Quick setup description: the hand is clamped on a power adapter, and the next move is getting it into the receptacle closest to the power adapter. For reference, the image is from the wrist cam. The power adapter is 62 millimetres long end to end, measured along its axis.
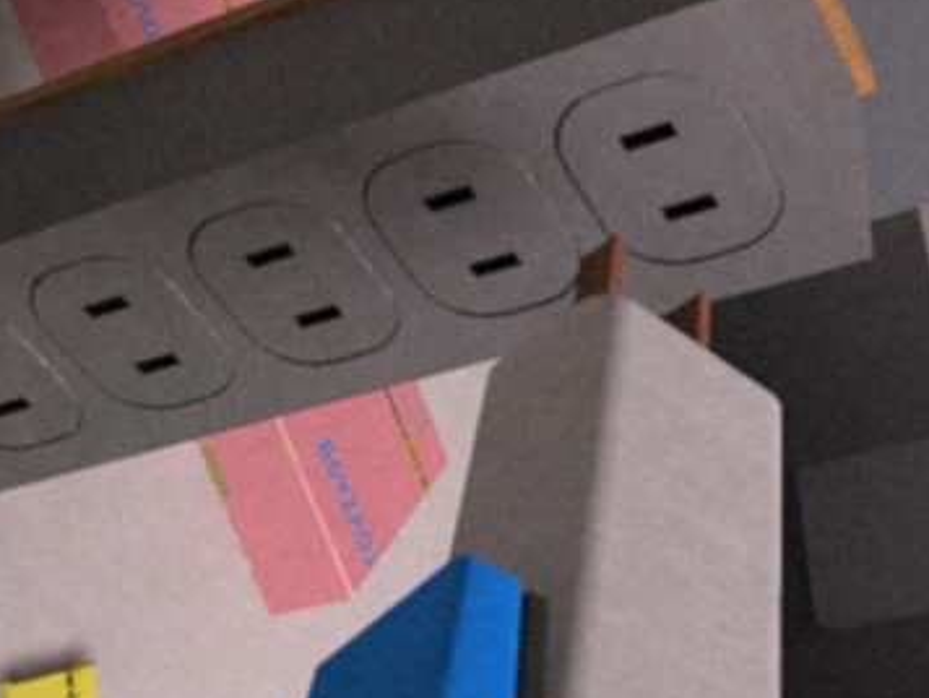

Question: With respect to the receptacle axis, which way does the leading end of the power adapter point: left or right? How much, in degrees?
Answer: right, 0.2 degrees
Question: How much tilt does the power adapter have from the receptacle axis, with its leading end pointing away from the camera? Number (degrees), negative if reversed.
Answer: -2.9
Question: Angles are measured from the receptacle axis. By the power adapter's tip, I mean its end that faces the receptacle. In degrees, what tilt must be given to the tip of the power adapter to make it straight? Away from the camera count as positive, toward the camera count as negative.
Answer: +2.9°
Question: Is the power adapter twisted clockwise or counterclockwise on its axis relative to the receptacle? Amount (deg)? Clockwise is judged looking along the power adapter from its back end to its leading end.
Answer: counterclockwise, 23.1 degrees
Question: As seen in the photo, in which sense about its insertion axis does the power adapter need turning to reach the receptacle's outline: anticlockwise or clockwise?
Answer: clockwise
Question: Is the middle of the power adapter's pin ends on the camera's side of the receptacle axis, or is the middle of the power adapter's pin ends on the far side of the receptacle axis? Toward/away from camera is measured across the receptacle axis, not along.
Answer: camera's side
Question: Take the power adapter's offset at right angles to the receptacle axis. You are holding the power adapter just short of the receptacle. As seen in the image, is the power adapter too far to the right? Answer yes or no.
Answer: No
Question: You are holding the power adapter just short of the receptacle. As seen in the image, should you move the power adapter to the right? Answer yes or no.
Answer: Yes
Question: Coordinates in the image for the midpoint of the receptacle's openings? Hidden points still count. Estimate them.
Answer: (669, 172)
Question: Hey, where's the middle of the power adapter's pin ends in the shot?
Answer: (646, 275)
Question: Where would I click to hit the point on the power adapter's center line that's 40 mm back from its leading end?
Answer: (609, 615)
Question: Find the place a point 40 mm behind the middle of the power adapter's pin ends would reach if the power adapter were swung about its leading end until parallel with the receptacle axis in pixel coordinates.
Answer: (612, 602)
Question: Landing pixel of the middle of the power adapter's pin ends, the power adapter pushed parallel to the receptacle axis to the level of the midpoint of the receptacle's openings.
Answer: (659, 150)
